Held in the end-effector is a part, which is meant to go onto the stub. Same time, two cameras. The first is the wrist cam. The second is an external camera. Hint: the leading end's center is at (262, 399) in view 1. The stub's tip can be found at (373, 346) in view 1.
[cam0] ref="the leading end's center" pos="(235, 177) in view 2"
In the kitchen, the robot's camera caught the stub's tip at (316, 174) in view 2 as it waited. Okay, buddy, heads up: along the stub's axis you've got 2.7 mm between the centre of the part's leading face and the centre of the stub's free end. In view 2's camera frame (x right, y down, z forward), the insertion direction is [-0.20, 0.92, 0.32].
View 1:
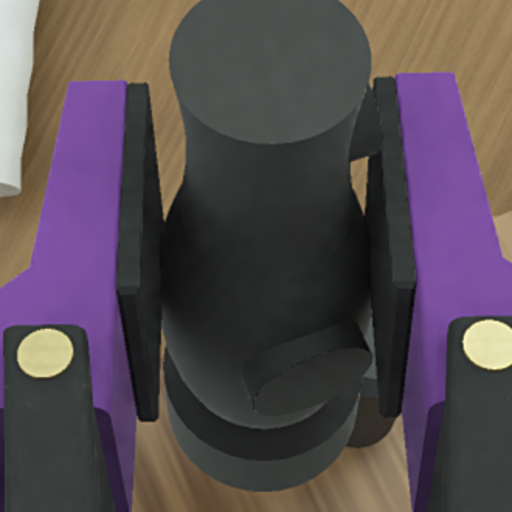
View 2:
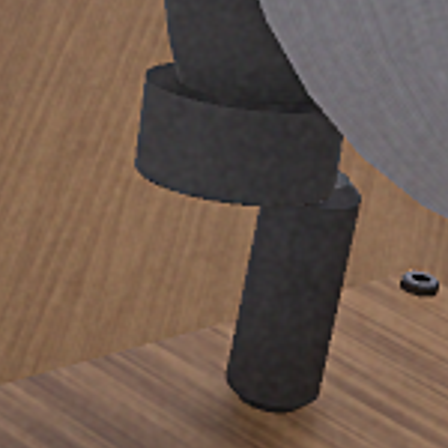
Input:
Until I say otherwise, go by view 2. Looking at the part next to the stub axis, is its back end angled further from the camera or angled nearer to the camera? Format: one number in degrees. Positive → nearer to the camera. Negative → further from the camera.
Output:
-6
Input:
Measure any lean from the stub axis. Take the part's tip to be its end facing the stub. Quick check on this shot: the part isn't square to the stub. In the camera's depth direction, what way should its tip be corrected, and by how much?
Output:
Away from the camera, 6°
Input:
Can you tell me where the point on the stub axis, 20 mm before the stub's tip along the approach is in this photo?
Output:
(347, 26)
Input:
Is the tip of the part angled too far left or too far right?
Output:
Too far right
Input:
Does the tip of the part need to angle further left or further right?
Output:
Further left
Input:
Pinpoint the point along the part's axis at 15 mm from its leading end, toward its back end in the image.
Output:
(251, 56)
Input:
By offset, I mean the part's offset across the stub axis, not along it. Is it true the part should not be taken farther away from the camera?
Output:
No
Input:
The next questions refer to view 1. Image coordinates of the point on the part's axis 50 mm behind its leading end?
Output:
(266, 206)
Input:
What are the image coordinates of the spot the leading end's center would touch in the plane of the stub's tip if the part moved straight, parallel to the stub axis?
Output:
(261, 405)
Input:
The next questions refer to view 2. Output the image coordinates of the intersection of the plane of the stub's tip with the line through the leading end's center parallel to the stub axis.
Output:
(231, 197)
